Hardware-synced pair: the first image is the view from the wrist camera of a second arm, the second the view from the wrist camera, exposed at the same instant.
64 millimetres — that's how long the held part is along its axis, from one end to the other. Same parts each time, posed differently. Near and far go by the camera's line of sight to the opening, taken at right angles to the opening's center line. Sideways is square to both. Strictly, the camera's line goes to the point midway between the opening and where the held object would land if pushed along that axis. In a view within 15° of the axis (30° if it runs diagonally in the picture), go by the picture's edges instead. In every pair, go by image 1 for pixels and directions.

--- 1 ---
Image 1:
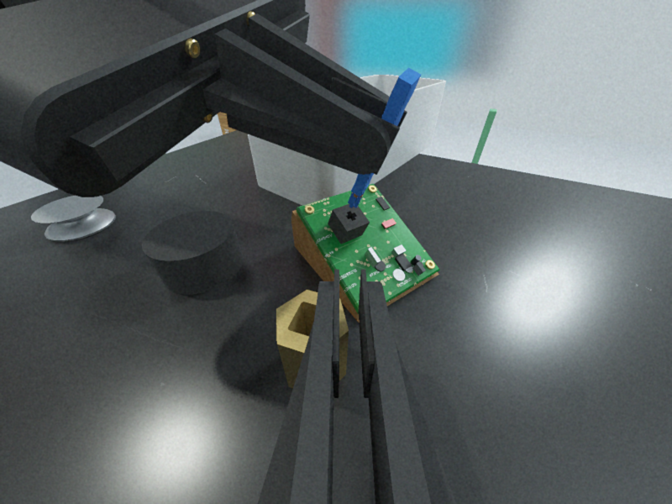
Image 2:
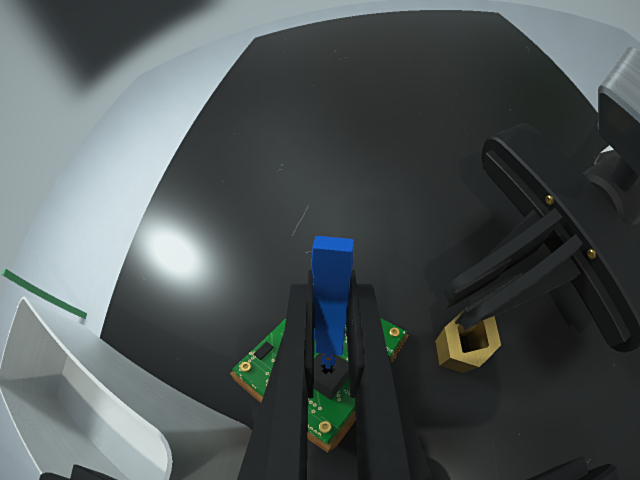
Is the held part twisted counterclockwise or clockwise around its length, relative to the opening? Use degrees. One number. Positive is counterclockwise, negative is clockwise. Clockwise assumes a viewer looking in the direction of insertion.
+28

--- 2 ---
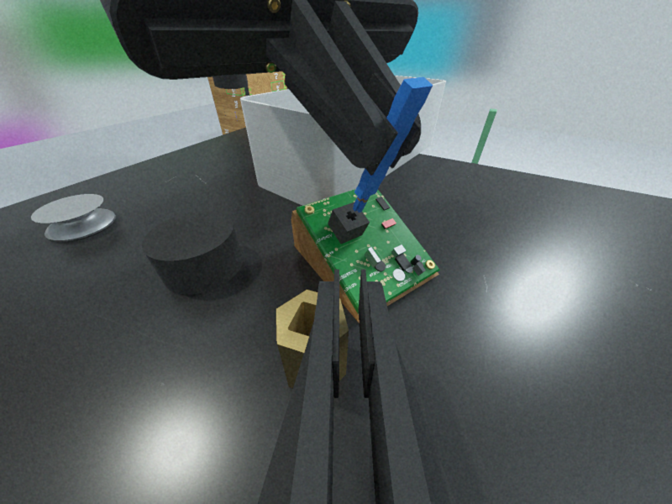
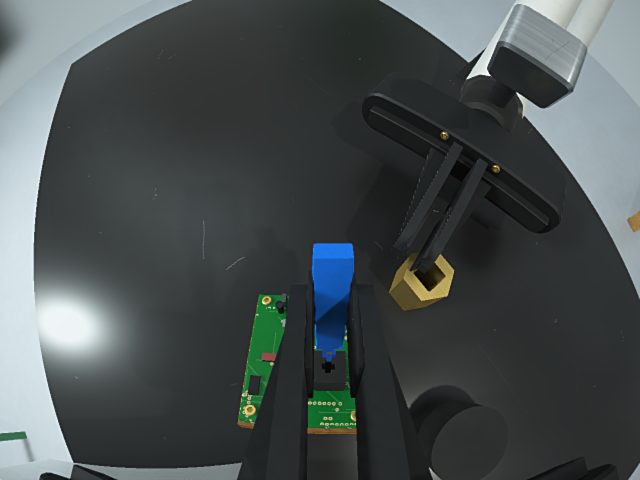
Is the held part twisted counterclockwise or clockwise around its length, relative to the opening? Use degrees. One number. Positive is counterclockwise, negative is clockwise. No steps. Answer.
+2

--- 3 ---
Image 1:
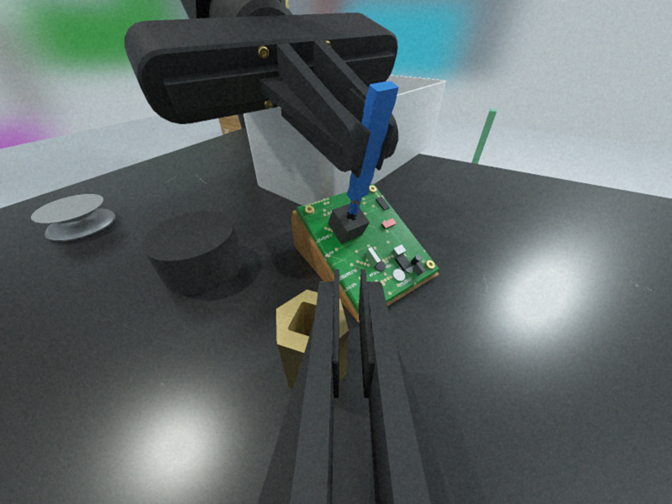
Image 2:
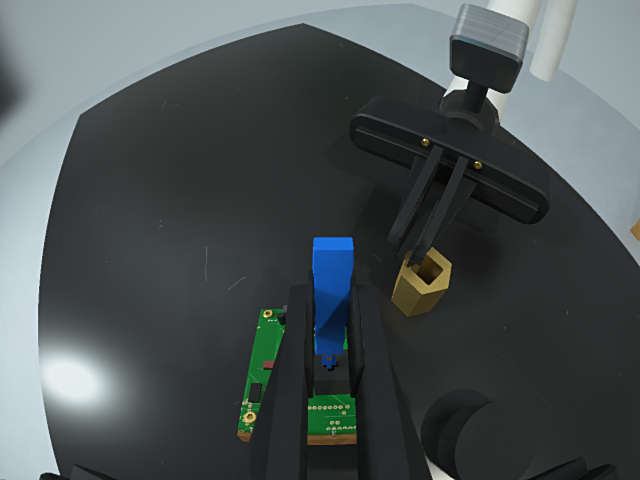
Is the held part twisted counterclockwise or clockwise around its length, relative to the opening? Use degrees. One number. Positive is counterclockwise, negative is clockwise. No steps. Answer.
0

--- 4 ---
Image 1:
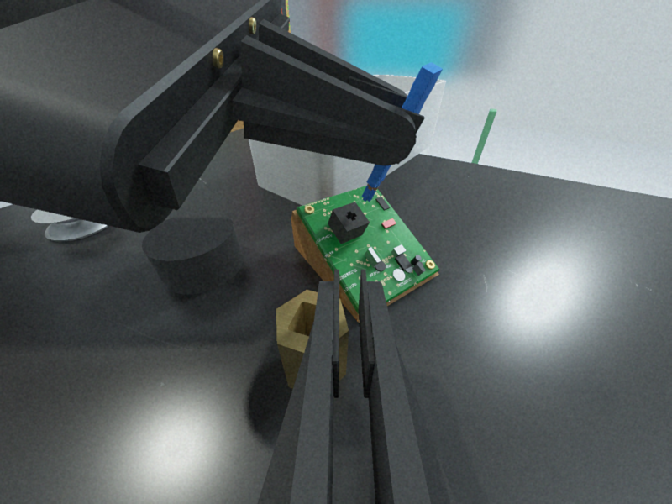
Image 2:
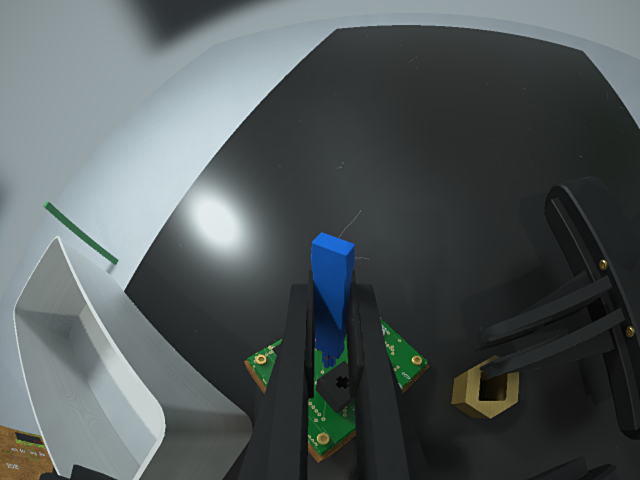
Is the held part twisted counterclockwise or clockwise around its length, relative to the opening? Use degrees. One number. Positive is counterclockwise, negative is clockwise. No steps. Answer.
+21
